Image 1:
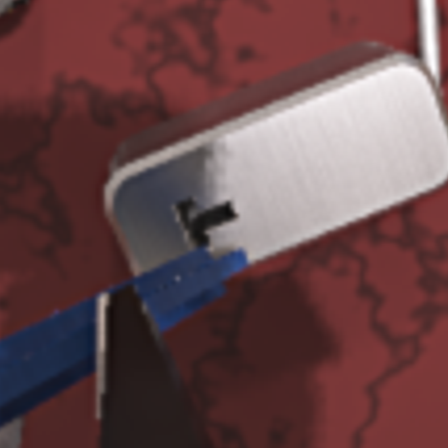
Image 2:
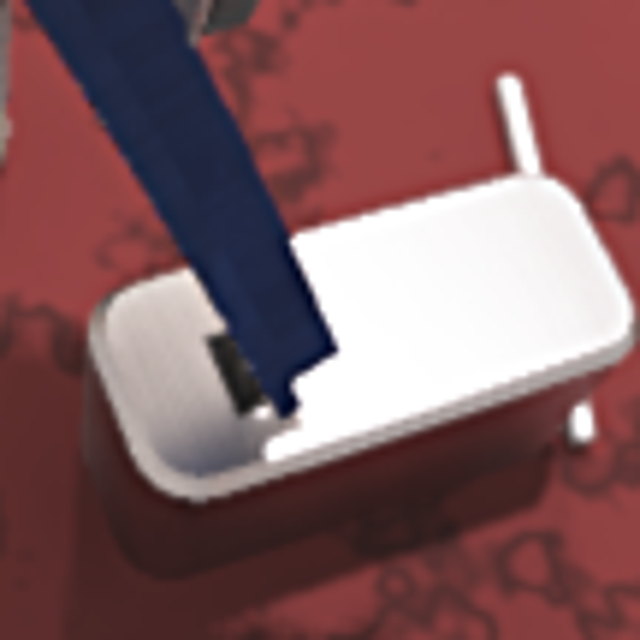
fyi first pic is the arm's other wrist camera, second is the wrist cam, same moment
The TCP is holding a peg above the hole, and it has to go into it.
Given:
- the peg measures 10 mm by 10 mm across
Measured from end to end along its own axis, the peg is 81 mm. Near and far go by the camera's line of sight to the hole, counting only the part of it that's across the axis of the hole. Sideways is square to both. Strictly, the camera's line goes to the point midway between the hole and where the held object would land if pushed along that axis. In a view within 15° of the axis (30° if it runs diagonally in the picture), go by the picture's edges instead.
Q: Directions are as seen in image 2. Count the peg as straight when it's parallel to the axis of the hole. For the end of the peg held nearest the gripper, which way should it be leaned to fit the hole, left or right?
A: right
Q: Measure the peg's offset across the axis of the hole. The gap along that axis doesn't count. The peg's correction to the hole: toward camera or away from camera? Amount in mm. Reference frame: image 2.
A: Away from camera, 4.6 mm.
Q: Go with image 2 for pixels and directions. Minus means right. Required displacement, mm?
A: 4.1 mm
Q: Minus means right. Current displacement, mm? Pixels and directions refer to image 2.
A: -4.1 mm
